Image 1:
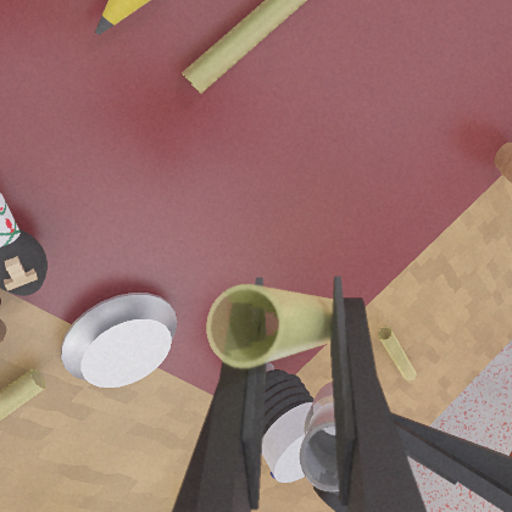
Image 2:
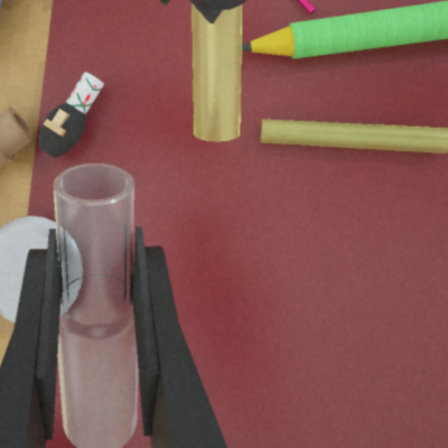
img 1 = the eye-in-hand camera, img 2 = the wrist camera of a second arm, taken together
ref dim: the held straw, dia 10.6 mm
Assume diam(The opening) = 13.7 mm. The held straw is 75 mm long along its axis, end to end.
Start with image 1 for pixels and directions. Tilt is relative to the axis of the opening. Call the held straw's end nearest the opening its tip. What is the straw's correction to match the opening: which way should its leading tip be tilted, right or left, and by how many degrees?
Left, 7 degrees
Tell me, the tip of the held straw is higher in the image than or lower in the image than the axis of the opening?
Higher
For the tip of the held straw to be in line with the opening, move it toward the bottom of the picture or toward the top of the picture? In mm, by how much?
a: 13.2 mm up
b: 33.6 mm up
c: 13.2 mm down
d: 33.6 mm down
d
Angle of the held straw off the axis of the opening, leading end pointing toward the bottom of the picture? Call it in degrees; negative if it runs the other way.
0
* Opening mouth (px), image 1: [331, 456]
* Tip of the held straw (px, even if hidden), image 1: [333, 319]
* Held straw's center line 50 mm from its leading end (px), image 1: [289, 322]
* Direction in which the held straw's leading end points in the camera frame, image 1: [0.15, 0.24, 0.96]
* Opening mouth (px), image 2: [93, 181]
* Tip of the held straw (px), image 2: [216, 133]
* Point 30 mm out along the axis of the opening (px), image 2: [90, 35]
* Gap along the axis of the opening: 2.2 mm
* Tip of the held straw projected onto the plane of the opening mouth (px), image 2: [215, 142]
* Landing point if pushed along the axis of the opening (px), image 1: [333, 319]
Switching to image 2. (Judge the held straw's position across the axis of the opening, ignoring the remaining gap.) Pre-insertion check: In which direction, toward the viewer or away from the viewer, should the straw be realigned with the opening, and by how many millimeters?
Toward the viewer, 20.9 mm
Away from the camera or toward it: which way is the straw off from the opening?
away
